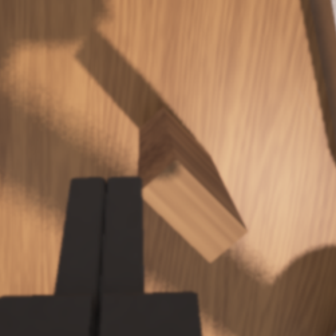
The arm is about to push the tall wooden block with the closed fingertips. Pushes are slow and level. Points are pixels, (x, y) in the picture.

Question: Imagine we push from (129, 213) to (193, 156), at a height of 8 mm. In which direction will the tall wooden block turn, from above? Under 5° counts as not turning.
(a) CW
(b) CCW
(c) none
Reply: b
